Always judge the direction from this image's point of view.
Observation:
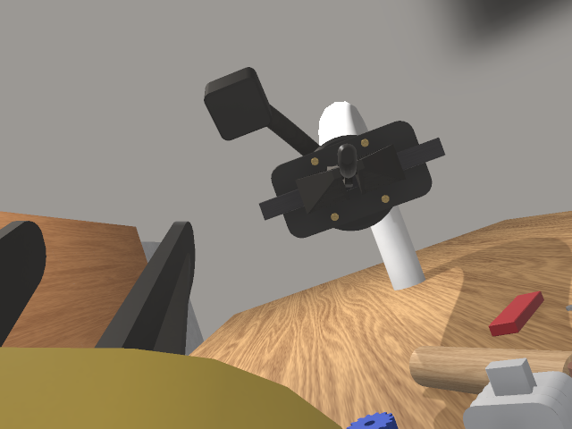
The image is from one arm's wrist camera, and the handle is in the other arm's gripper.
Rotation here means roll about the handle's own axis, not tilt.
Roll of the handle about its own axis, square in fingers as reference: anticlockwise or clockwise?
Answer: Clockwise
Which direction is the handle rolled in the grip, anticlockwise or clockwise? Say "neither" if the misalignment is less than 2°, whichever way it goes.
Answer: Clockwise
